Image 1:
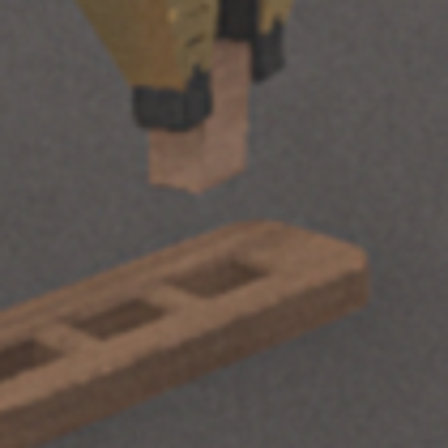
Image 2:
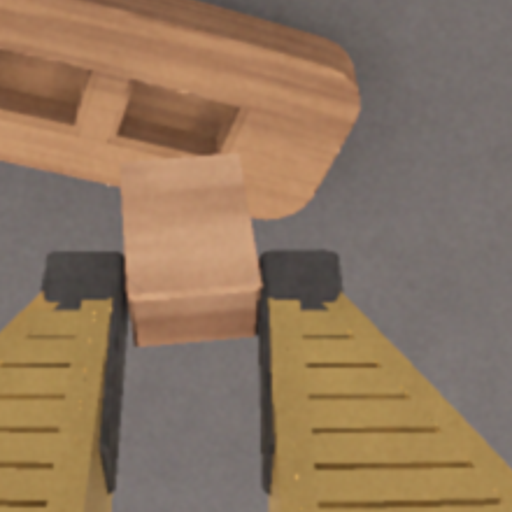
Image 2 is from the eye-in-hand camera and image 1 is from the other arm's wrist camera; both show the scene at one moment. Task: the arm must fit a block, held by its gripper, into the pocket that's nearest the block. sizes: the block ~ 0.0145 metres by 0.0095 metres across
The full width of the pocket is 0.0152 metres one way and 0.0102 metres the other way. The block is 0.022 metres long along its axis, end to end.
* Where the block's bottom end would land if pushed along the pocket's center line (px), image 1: [201, 270]

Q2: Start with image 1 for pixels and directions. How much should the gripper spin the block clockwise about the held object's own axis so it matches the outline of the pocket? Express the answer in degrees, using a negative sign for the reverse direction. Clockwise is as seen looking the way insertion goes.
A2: 19.3

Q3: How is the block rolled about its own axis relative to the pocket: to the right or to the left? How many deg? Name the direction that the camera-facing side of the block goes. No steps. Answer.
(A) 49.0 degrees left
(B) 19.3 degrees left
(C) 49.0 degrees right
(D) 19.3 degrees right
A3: D
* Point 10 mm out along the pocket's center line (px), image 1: [218, 217]
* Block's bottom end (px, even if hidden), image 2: [180, 182]
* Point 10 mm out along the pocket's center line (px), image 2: [176, 173]
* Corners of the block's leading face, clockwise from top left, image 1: [153, 184], [193, 165], [239, 173], [200, 193]
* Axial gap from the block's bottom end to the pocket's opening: 16.0 mm
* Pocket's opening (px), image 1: [221, 275]
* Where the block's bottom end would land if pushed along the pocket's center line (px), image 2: [181, 104]

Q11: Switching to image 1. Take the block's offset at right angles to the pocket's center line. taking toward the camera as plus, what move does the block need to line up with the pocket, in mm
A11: +2.5 mm
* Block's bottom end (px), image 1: [196, 179]
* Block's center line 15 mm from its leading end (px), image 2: [190, 274]
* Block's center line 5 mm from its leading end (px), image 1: [198, 149]
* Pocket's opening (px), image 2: [177, 126]
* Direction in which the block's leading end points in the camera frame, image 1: [0.02, 0.94, 0.33]
